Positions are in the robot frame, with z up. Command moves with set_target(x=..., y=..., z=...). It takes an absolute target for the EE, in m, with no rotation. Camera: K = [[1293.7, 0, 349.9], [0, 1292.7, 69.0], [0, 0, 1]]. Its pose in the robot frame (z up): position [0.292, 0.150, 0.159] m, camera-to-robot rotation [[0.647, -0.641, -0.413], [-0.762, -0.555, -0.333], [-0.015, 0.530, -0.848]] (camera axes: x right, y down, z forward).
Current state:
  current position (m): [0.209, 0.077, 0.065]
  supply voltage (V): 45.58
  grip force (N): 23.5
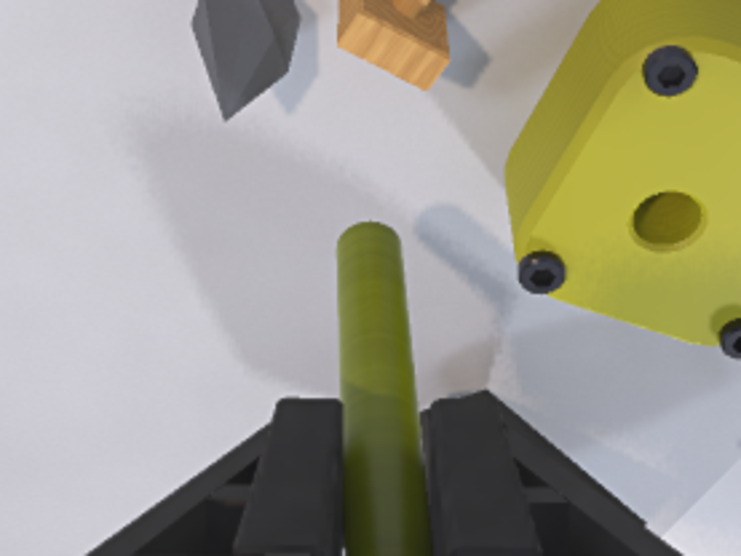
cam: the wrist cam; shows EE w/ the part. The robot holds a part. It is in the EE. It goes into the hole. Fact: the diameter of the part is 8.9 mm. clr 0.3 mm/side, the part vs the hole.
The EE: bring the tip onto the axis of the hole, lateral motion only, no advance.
set_target(x=0.237, y=0.047, z=0.065)
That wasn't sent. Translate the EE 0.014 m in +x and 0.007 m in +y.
set_target(x=0.223, y=0.084, z=0.065)
